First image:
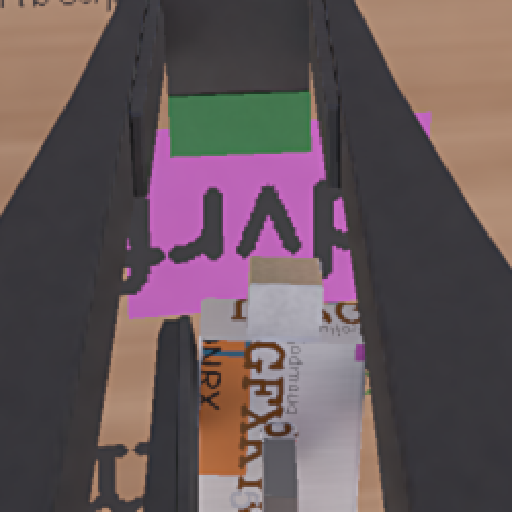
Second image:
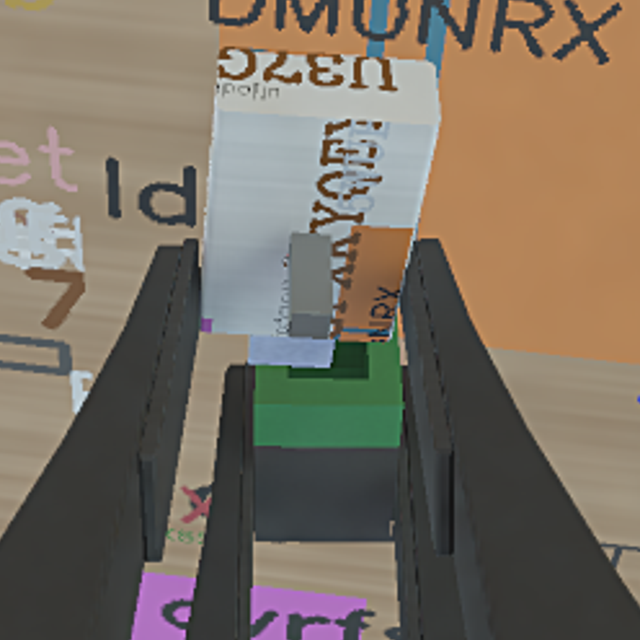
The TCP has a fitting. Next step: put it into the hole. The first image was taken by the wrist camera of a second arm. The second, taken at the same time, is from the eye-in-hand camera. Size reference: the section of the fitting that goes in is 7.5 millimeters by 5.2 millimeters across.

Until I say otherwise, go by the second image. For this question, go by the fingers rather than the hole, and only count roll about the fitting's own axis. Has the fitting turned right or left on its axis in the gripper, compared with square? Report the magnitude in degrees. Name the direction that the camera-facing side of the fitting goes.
0°
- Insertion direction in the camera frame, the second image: [-0.02, 0.78, 0.63]
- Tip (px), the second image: (288, 343)
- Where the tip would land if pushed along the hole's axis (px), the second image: (286, 424)
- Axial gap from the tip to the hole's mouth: 12 mm

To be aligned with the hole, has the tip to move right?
Yes

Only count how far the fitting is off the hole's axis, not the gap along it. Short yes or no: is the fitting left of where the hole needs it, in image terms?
Yes

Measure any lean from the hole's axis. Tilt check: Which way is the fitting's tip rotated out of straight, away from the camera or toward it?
The tip is rotated 3° away from the camera.

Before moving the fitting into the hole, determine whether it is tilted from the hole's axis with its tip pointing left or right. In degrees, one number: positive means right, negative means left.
-5
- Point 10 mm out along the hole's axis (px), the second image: (331, 288)
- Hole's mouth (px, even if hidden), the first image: (241, 125)
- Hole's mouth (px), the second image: (327, 355)
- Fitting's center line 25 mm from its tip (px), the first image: (274, 487)

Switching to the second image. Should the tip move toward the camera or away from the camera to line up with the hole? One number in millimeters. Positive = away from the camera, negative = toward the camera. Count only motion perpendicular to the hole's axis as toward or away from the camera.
9
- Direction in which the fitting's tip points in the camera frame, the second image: [-0.10, 0.74, 0.66]
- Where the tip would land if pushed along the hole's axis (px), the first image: (282, 164)
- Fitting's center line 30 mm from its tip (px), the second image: (324, 110)
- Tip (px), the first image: (285, 270)
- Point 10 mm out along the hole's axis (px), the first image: (244, 208)

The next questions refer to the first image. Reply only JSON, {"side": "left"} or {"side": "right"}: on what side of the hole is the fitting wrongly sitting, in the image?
{"side": "right"}

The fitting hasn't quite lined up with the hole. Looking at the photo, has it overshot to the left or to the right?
It has overshot to the right.
